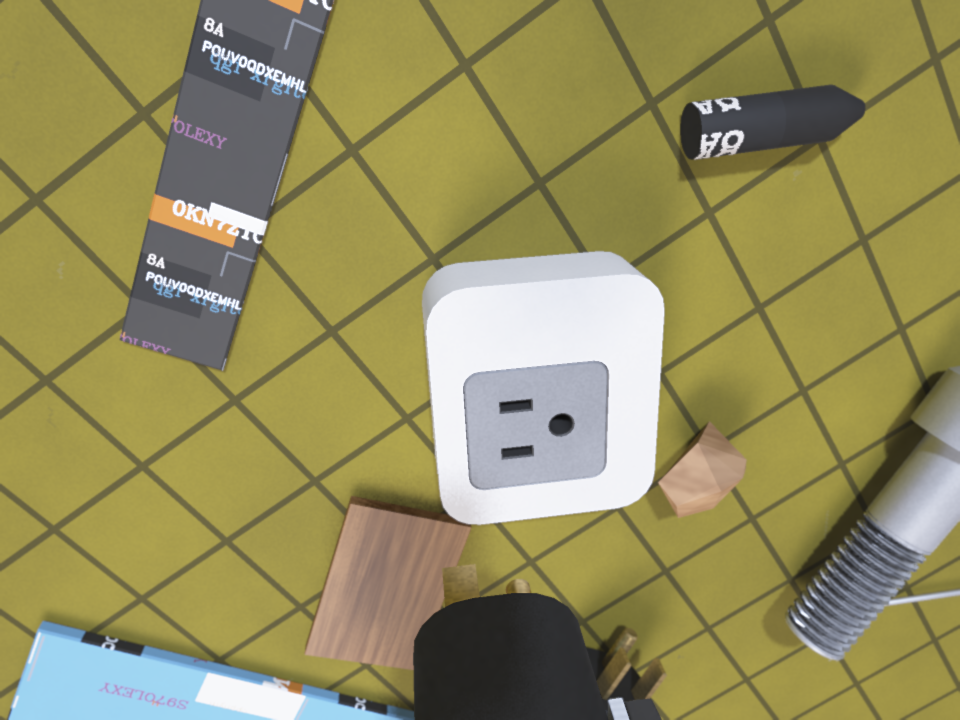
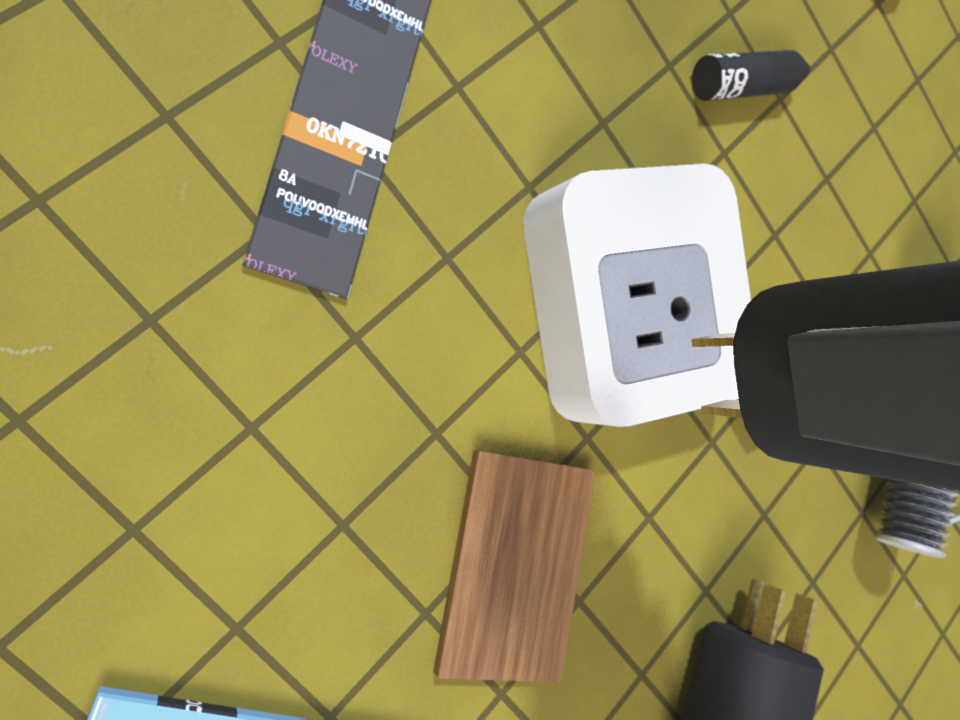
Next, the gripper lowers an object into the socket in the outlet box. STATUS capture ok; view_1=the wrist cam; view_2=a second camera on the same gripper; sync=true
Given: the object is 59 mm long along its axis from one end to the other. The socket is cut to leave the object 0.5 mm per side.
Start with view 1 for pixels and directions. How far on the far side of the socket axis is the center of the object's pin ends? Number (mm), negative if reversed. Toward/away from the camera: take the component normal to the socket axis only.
7.7
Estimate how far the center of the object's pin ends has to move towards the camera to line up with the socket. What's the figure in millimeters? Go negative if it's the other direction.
7.7
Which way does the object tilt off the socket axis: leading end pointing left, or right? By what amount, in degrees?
2 deg right
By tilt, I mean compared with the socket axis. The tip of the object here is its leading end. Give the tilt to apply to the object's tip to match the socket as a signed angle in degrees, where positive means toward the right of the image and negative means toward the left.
-2°
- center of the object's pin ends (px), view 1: (487,590)
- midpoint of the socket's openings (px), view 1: (537,427)
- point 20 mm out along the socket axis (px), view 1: (556,472)
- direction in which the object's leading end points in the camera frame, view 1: [-0.10, -0.41, 0.91]
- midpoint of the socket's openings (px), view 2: (662,312)
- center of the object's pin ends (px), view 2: (729,368)
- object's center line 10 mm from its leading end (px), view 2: (769,369)
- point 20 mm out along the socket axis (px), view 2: (718,304)
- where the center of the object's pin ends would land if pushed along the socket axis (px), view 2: (609,370)
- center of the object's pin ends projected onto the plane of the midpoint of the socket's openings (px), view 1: (465,477)
